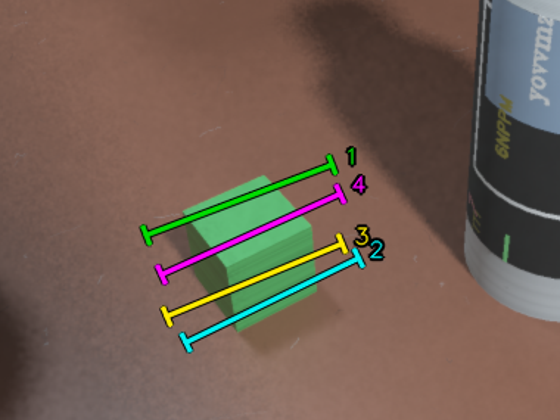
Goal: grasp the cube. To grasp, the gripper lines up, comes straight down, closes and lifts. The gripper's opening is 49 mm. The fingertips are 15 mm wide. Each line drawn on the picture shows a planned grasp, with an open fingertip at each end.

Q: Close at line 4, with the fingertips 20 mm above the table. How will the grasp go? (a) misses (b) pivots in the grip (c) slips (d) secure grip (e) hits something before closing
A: d
